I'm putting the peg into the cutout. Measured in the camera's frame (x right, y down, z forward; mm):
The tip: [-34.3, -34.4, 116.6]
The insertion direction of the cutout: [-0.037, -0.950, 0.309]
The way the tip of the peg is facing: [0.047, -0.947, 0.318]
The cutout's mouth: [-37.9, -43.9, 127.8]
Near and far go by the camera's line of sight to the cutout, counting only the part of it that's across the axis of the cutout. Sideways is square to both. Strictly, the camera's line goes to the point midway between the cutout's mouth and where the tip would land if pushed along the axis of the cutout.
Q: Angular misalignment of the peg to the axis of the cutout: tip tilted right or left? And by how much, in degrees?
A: right, 5°
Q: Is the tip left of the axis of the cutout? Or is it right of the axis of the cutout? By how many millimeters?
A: right, 0.6 mm
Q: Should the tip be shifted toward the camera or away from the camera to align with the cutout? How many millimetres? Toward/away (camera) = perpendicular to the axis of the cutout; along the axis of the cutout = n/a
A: away, 8.4 mm
